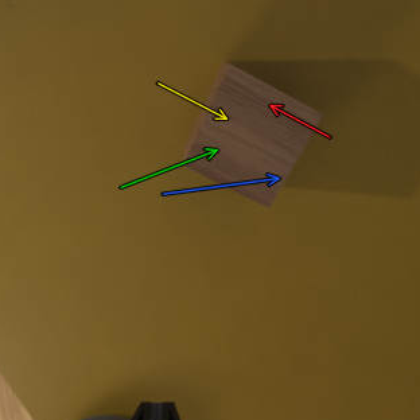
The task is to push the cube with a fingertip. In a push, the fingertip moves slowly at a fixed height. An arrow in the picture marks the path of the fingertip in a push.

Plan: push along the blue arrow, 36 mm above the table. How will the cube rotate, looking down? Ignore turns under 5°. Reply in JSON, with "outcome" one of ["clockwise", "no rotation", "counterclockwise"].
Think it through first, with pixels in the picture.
The push goes from (162, 194) to (278, 178).
In the picture, it goes mostly right.
The center of mass is at (245, 133). Projected to the push's height, it's at (248, 136).
The push's line passes below the center of mass.
Pushing right, below the center of mass, turns it counterclockwise.
Answer: {"outcome": "counterclockwise"}
